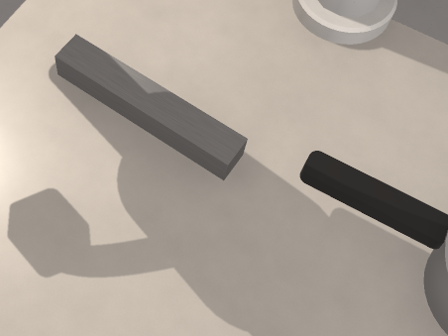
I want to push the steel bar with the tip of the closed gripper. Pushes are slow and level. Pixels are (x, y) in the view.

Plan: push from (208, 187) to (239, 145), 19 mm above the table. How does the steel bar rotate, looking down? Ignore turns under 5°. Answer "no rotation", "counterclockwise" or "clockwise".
counterclockwise
